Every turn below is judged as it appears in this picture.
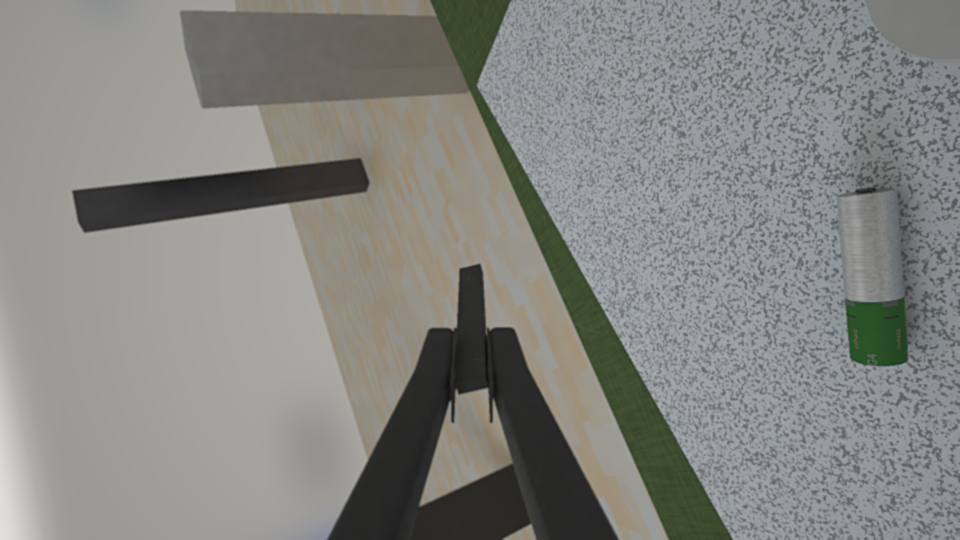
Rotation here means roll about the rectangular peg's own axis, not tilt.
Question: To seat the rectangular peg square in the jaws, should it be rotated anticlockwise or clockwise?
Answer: Clockwise
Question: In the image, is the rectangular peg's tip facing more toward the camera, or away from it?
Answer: Away
